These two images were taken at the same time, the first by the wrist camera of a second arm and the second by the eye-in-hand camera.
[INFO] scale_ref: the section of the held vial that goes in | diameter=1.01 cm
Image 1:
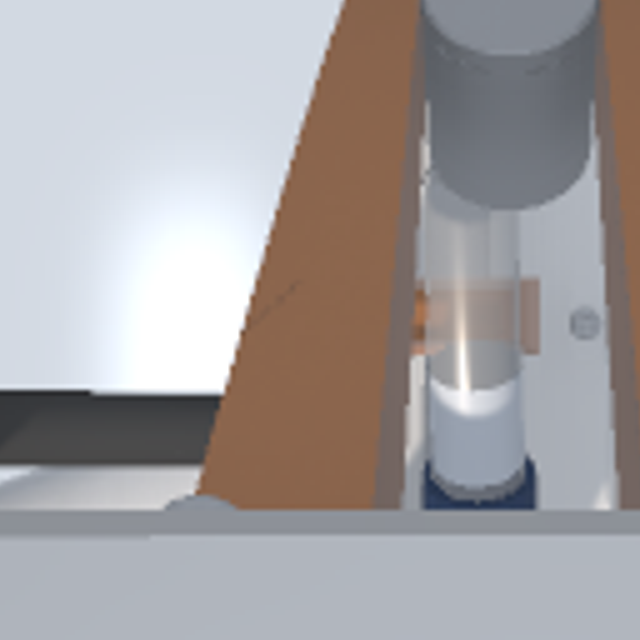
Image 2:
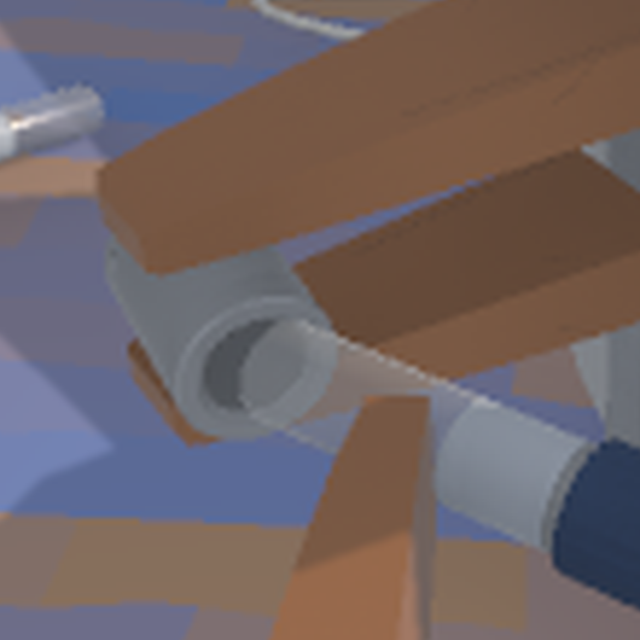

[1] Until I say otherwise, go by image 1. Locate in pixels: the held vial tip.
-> (468,172)
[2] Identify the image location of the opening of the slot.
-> (510,143)
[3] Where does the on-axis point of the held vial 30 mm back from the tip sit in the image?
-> (477,431)
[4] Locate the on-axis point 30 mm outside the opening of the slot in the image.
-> (510,304)
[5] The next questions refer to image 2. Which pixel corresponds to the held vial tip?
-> (271,366)
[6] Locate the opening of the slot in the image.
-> (259,372)
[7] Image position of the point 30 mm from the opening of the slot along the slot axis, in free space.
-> (383,565)
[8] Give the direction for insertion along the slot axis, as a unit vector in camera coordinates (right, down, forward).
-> [-0.49, -0.49, 0.72]
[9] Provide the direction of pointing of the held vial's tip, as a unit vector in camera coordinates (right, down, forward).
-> [-0.86, -0.31, 0.41]
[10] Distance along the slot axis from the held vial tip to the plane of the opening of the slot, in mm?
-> 5 mm
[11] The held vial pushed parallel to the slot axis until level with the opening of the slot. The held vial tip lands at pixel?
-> (252,337)
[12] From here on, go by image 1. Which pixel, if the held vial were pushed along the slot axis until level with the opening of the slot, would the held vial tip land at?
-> (467,142)
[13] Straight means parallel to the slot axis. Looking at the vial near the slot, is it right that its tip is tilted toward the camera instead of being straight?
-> No
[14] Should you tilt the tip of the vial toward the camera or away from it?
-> toward
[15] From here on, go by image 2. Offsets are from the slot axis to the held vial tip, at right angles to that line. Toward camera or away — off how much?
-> 4 mm toward the camera.
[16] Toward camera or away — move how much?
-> 4 mm away from the camera.
